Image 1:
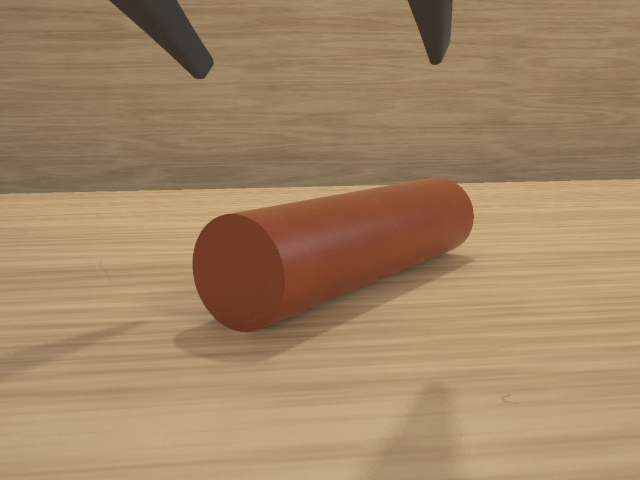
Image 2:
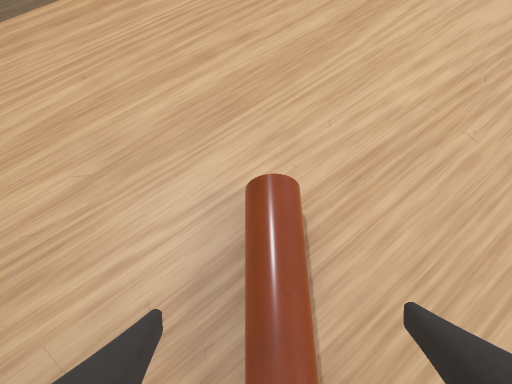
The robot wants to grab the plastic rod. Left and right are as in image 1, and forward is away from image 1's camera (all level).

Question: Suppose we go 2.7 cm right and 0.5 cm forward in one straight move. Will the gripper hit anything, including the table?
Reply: No
